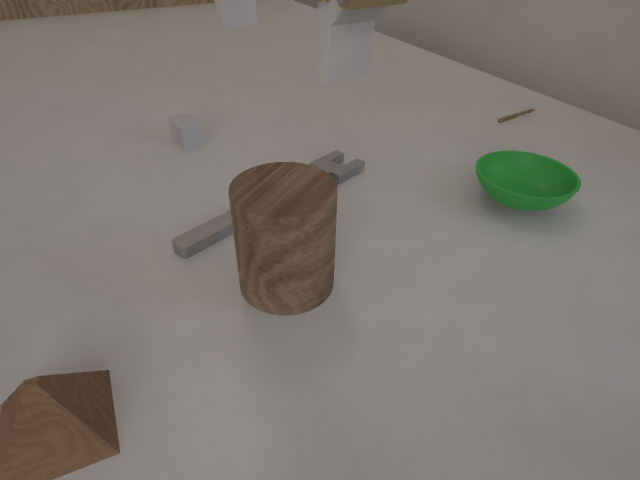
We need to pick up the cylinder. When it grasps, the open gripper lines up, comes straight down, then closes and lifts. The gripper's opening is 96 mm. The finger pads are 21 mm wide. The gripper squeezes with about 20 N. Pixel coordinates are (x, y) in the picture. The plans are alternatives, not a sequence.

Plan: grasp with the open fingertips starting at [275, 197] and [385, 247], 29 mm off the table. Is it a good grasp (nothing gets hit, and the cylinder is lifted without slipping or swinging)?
No.

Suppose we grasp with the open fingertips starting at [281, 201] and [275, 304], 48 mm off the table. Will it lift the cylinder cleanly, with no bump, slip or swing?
No.

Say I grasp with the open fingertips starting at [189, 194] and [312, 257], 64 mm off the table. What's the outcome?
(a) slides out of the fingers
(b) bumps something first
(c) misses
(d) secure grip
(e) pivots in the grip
a

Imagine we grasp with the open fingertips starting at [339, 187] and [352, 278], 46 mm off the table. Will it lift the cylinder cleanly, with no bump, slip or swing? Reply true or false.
false

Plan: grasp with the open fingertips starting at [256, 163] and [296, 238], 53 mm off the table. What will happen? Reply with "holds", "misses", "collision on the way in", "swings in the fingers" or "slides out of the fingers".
collision on the way in

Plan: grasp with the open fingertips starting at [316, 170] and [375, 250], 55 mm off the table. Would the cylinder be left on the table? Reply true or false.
true

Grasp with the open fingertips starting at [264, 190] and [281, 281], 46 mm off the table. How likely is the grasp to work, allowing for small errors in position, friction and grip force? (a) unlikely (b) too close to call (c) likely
c
